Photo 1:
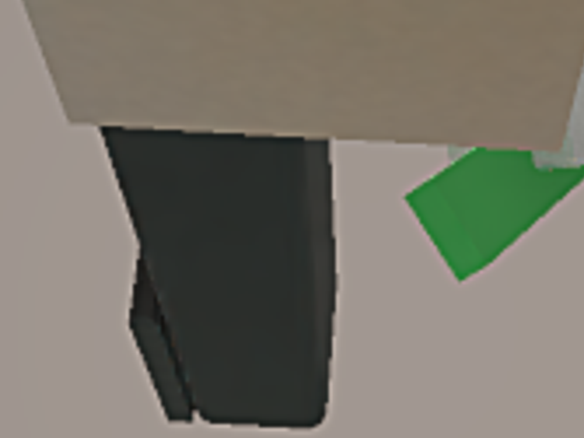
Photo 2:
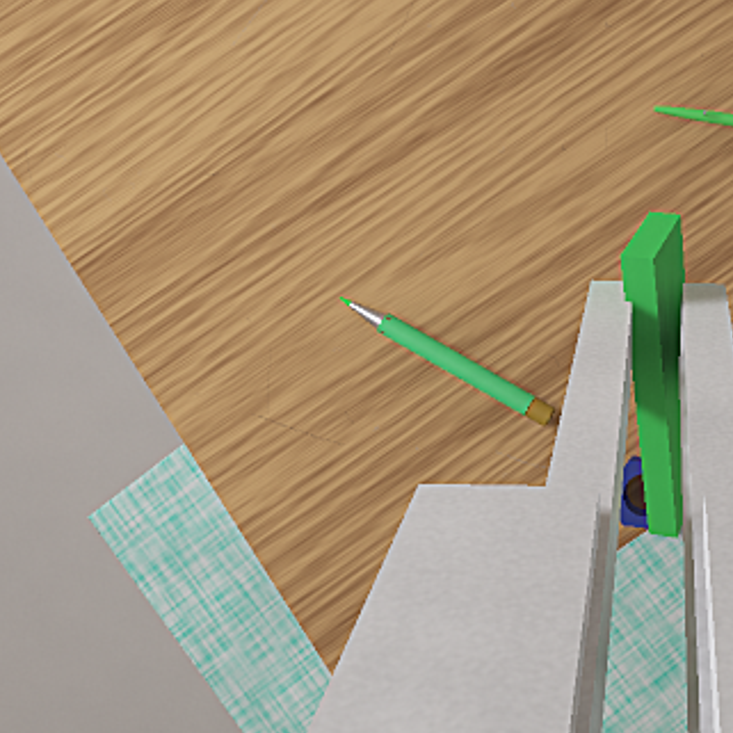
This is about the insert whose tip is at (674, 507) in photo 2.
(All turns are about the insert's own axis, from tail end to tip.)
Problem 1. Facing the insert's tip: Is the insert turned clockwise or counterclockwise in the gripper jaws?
Counterclockwise
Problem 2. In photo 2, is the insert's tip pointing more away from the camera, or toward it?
Away
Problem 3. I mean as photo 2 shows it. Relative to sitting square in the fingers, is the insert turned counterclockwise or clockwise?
Clockwise
